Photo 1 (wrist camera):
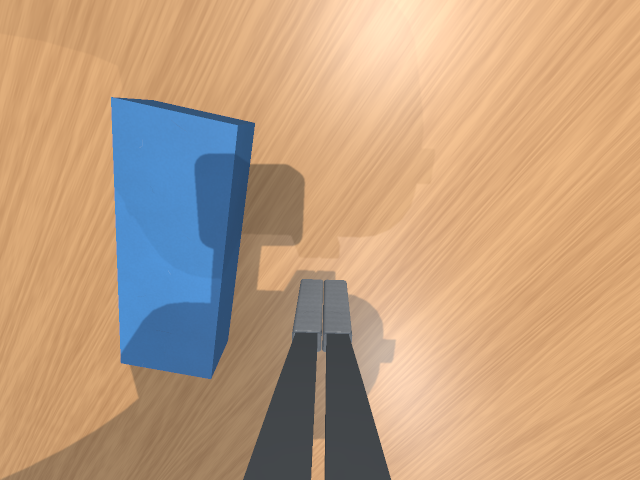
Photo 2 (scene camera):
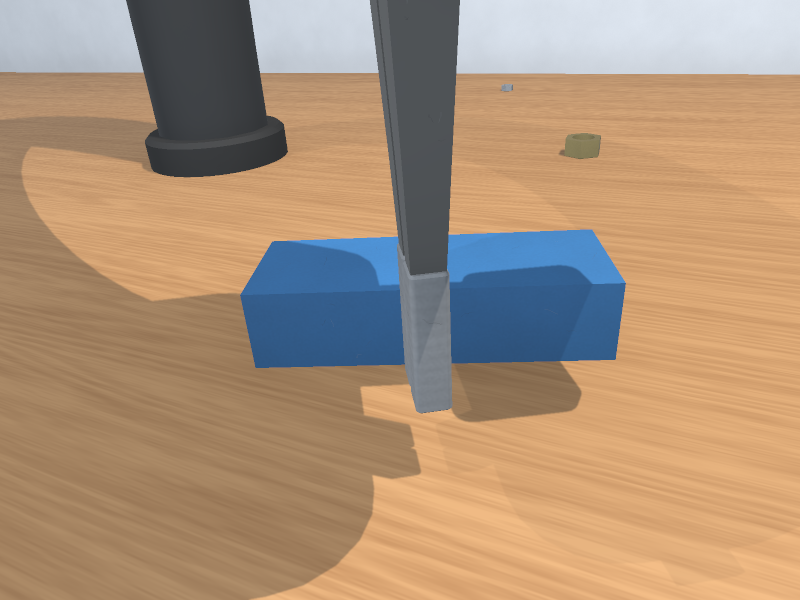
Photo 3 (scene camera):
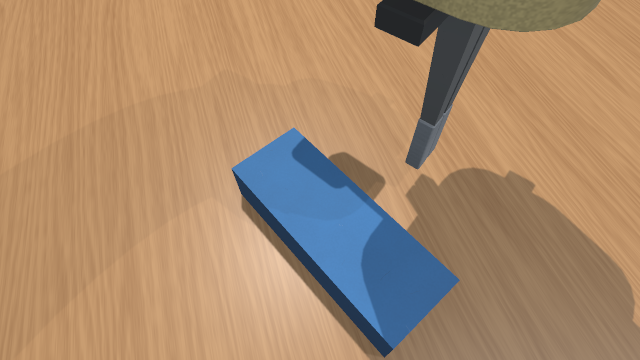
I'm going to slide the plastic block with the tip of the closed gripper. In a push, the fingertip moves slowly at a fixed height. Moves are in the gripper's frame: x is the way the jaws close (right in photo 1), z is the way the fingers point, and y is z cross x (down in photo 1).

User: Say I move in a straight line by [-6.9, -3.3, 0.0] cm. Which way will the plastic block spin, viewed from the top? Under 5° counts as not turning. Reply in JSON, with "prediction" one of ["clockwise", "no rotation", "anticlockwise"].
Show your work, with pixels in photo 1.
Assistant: The push goes from [323, 287] to [129, 199].
In photo 1, it goes mostly left.
The center of mass is at [184, 249]. Projected to the push's height, it's at [175, 258].
The push's line passes above the center of mass.
Pushing left, above the center of mass, turns it counterclockwise.
Answer: {"prediction": "anticlockwise"}

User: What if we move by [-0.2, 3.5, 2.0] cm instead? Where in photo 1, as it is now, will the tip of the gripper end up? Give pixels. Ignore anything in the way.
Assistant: [318, 330]

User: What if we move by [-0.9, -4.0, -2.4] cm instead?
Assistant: [292, 204]

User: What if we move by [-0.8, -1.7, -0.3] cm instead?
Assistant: [301, 250]

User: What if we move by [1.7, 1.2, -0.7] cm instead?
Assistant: [368, 325]

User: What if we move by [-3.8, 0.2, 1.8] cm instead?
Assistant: [237, 267]

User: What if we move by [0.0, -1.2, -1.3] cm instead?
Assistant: [323, 276]
